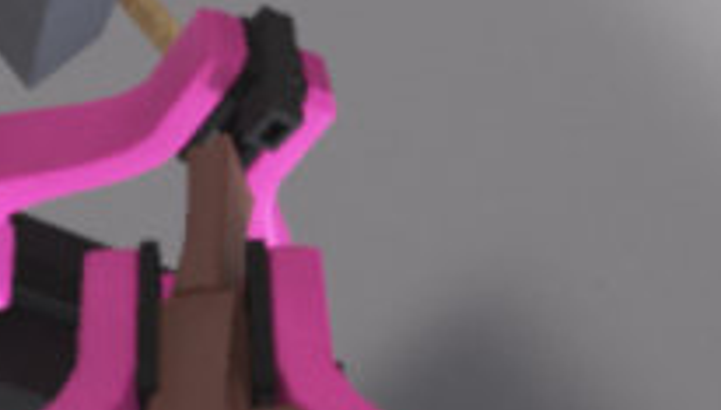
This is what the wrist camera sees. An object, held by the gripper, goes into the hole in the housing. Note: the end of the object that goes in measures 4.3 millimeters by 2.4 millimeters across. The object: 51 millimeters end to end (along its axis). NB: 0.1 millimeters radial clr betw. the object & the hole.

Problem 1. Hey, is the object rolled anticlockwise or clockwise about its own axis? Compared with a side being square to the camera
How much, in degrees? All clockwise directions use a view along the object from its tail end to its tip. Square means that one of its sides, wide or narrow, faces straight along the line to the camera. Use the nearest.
Hard to tell from this view: probably between 8° anticlockwise and 47° anticlockwise. I'd look again from closer, or from another side.
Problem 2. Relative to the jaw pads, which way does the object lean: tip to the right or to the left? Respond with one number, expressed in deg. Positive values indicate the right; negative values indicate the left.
+5
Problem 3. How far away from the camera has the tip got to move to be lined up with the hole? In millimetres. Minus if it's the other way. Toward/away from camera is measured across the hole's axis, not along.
+4.5
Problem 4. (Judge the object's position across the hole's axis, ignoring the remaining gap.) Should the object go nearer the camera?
No
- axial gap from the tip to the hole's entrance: 6.0 mm
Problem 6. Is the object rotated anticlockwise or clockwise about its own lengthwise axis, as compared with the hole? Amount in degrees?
Unclear from this view: probably between 32° anticlockwise and 72° anticlockwise. I'd look again from closer, or from another side.
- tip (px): (223, 144)
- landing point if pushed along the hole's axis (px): (223, 113)
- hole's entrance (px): (272, 132)
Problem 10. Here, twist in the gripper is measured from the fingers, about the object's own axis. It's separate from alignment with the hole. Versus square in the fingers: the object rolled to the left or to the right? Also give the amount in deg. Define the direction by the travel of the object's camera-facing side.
Can't tell exactly from this view: somewhere between 45° left and 5° left. A closer look or another angle would help.
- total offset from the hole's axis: 8.2 mm
